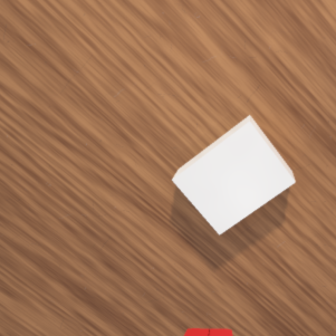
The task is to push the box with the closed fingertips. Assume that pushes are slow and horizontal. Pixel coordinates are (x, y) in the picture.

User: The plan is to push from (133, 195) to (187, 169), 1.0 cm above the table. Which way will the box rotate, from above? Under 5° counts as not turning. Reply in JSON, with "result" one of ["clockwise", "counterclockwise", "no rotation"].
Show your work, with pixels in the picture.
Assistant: In the picture, it goes mostly right.
The center of mass is at (234, 175).
The push's line passes above the center of mass.
Pushing right, above the center of mass, turns it clockwise.
Answer: {"result": "clockwise"}
